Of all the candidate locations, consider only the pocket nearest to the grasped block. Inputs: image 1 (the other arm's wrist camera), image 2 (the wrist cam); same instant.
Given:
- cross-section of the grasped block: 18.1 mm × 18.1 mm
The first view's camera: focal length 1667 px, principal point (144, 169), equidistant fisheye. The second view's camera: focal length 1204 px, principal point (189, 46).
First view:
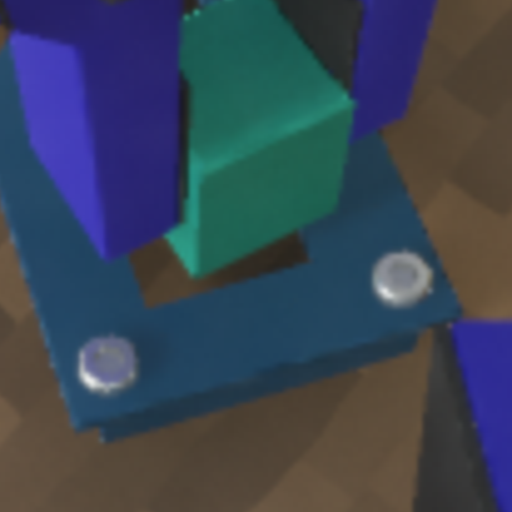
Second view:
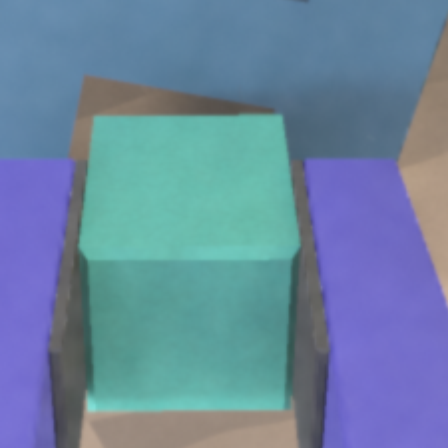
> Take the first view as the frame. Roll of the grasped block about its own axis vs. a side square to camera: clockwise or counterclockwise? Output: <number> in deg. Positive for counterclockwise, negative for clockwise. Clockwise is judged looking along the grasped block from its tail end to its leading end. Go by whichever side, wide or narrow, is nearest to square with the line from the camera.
35
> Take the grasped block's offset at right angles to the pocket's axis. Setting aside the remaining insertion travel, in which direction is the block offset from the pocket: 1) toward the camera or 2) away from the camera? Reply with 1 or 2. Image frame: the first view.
2
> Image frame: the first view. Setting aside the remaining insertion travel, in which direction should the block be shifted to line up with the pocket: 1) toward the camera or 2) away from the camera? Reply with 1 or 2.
1
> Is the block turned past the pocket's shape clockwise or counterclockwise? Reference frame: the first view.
counterclockwise
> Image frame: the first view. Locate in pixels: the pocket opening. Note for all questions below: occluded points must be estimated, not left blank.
(203, 211)
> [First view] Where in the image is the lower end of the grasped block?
(223, 187)
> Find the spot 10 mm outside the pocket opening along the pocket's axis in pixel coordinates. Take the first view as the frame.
(205, 163)
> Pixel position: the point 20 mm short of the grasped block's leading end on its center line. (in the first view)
(231, 81)
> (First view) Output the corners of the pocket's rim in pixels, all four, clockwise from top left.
(94, 164), (255, 121), (315, 260), (146, 308)
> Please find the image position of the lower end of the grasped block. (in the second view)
(188, 188)
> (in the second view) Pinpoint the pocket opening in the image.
(162, 172)
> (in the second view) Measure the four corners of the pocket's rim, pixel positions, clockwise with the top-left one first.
(83, 74), (278, 109), (234, 262), (53, 232)
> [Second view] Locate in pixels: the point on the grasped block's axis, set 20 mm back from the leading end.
(189, 324)
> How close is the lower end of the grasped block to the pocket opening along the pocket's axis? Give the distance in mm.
3.0 mm
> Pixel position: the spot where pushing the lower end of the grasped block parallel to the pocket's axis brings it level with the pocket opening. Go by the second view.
(188, 171)
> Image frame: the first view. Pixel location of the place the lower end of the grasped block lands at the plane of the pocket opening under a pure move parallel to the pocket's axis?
(222, 201)
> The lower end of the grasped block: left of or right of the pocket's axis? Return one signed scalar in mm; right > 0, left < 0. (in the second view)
2.6
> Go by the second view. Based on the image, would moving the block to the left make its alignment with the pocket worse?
No
